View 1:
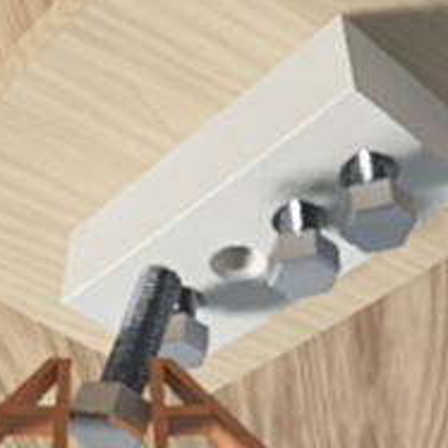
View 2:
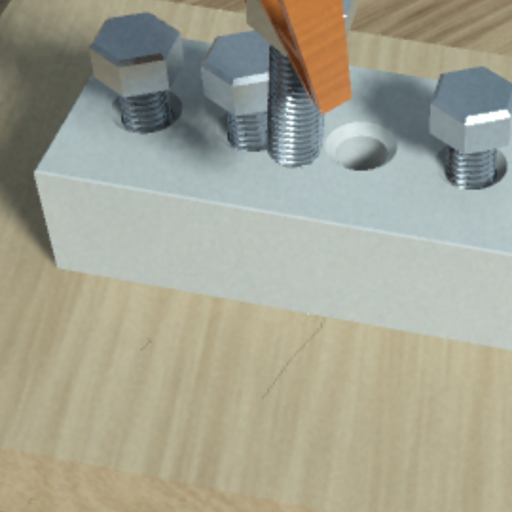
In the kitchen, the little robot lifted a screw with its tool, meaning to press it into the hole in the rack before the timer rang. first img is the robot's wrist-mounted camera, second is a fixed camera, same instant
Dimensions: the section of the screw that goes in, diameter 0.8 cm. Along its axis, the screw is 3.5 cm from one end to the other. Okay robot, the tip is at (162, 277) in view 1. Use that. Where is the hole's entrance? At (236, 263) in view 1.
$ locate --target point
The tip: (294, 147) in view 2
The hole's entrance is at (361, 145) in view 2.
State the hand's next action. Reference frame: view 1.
Tilt the screw's rear end 13° to the right, pivoting on its tip. Shift the screw 14.4 mm to the right and 18.0 mm away from the viewer. Then push it straight in.
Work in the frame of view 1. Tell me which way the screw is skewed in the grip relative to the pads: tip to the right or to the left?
right
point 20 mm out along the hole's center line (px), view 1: (236, 341)
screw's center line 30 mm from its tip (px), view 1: (111, 413)
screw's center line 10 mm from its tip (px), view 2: (296, 103)
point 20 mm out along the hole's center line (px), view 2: (359, 47)
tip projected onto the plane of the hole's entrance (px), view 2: (300, 238)
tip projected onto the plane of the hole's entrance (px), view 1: (166, 203)
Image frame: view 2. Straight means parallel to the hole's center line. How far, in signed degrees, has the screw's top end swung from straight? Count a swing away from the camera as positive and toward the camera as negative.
-12°
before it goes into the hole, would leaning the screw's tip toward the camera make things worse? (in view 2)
no
